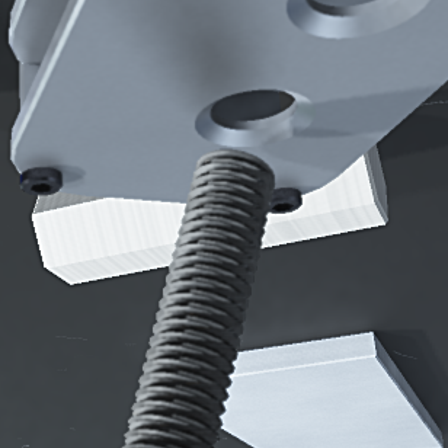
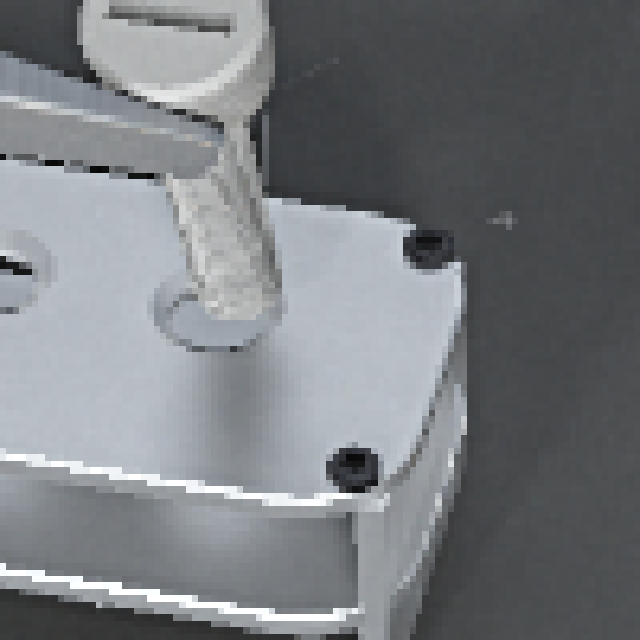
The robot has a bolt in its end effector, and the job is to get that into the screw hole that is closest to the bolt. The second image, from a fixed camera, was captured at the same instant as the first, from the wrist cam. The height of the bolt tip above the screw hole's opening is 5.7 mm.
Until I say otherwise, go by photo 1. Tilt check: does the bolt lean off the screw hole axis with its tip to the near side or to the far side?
Far side
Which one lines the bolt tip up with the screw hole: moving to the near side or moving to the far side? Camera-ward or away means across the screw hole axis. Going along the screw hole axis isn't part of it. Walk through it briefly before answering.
Photo 1: tip at (236, 170), screw hole at (254, 119)
Photo 2: tip at (238, 282), screw hole at (217, 306)
Let g be the gap along the axis, d the offset away from photo 1's camera, and s the offset to the right in photo 1
s ≈ -2.9 mm
In photo 1 it looks 5.9 mm out along the axis: 0.89 g + 0.46 d + 0.01 s = 5.9
In photo 2 it looks 2.4 mm across the axis (right is positive): 0.99 d - 0.17 s = 2.4
Solving: g = 5.7 mm, d = 1.9 mm
Answer: Near side
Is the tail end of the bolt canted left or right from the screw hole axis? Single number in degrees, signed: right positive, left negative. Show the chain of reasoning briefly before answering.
Tip at (236, 170)
30 mm back along its center line: (181, 399)
If it were straight, that would be at (263, 415)
The difference has a component of 77.8 px left
At about 9.2 px/mm, that's 77.8 / 9.2 = 8.5 mm
Its tail end leans asin(8.5 / 30) = 16° that way, so its tip points right
Answer: -16
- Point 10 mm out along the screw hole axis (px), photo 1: (263, 194)
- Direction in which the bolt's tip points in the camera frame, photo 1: [0.27, -0.84, 0.48]
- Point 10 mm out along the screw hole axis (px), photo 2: (213, 238)
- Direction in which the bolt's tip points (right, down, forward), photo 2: [0.18, 0.56, 0.81]
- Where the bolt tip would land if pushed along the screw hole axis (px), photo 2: (239, 321)
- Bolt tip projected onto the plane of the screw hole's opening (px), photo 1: (231, 129)
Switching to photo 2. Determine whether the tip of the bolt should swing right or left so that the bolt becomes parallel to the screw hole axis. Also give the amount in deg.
6° left
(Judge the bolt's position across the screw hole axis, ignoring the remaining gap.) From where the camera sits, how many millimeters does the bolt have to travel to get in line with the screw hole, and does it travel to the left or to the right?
2.4 mm, to the left
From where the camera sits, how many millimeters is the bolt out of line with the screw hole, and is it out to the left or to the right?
2.4 mm, to the right
